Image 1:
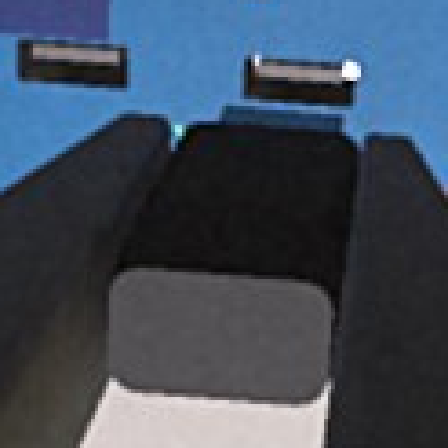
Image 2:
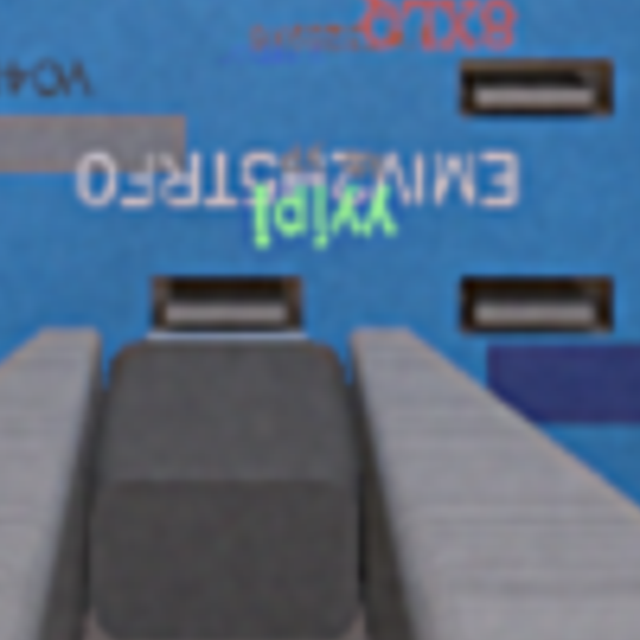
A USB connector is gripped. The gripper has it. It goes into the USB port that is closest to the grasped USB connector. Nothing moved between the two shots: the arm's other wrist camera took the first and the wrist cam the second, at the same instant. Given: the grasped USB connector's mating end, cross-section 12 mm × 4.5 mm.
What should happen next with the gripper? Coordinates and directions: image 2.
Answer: It's lined up and straight, so guide it straight in.
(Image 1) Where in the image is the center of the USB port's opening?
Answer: (299, 82)
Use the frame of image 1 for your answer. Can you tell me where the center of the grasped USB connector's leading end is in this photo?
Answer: (283, 130)
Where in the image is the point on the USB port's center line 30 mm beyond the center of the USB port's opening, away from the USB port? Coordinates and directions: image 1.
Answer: (266, 186)
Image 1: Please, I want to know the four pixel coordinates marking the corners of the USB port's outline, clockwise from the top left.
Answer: (243, 56), (357, 65), (353, 109), (241, 100)
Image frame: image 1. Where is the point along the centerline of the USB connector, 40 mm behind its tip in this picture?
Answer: (221, 330)
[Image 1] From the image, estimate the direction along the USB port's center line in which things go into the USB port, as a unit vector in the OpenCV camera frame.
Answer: [0.03, -0.23, 0.97]
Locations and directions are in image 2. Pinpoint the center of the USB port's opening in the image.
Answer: (226, 306)
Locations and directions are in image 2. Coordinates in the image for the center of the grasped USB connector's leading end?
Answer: (226, 363)
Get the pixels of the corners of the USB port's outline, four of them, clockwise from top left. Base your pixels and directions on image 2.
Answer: (148, 274), (303, 274), (303, 337), (148, 337)
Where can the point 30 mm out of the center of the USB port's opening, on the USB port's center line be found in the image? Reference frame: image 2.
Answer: (226, 414)
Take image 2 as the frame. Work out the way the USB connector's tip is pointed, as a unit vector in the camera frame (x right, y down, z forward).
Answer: [0.00, 0.00, 1.00]
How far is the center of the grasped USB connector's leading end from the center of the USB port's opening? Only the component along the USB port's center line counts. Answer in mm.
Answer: 16.2 mm
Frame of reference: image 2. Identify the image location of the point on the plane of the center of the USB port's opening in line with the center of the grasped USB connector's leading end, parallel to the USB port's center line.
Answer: (226, 309)
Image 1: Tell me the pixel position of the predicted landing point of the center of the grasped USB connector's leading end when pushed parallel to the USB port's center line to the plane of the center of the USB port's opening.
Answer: (299, 80)
